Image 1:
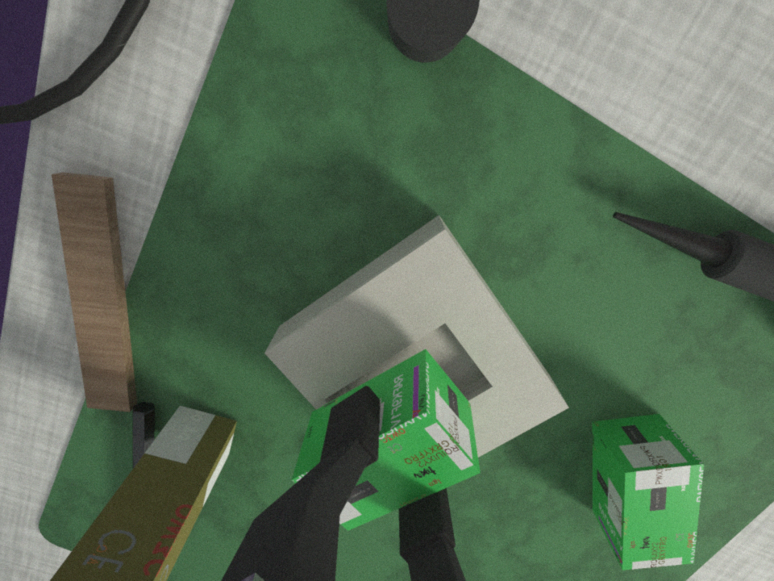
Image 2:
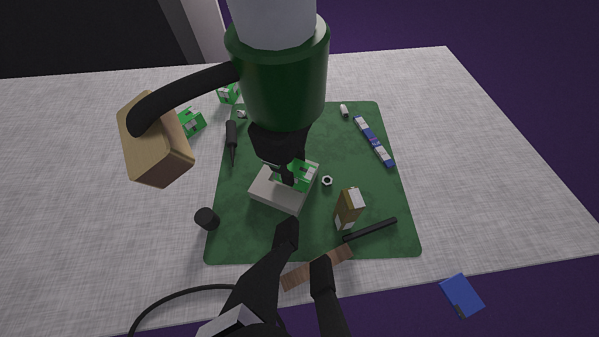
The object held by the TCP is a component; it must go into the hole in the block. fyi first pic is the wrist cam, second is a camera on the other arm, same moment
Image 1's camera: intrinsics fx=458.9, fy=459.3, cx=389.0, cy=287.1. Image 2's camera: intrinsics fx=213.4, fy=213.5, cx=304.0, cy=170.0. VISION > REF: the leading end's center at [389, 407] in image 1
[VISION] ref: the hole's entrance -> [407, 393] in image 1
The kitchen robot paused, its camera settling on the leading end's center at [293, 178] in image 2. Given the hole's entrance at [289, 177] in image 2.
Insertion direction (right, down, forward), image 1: [0.01, -0.35, 0.94]
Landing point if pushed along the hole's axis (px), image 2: [293, 179]
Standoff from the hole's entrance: 4 mm
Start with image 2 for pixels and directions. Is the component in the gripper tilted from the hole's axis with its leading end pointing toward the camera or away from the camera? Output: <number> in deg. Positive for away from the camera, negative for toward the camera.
0
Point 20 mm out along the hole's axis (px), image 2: [288, 170]
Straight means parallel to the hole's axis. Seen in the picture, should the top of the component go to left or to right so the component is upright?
left
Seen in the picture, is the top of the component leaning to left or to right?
right
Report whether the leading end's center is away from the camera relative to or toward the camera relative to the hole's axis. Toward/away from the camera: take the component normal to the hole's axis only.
Toward
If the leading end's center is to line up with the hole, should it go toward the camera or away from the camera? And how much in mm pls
Away, 5 mm
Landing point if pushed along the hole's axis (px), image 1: [389, 401]
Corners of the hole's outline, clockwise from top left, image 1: [324, 399], [445, 323], [492, 386], [374, 455]
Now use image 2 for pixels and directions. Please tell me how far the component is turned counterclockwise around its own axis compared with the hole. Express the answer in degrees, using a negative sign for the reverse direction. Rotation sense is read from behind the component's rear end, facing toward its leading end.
0
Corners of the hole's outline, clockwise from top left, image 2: [277, 163], [310, 175], [301, 193], [267, 179]
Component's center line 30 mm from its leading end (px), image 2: [295, 167]
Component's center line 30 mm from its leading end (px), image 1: [384, 472]
